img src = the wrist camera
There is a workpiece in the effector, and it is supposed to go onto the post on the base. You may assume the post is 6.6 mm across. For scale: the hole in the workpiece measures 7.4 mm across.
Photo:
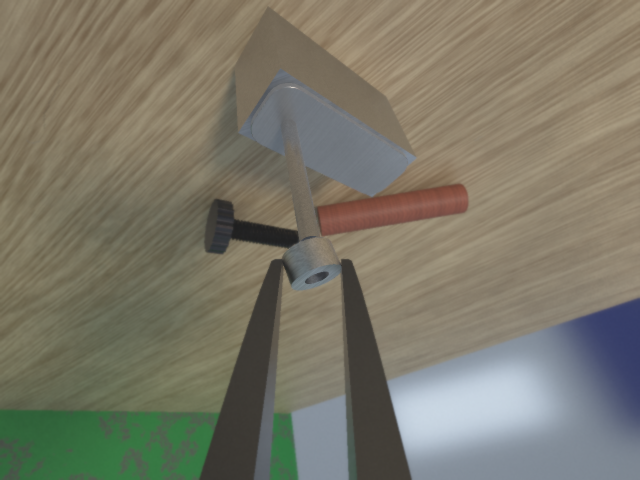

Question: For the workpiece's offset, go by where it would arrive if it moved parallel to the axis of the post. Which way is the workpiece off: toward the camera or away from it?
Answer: Toward the camera, 2 mm.

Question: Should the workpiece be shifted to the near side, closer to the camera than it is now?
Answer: No

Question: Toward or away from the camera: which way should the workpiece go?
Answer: Away from the camera

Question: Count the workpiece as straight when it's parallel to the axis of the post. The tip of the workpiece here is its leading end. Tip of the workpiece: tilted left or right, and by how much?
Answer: Left by 10.5°

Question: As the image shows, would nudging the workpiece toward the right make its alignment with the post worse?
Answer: No

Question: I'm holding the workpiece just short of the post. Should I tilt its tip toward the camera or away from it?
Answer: Away from the camera.
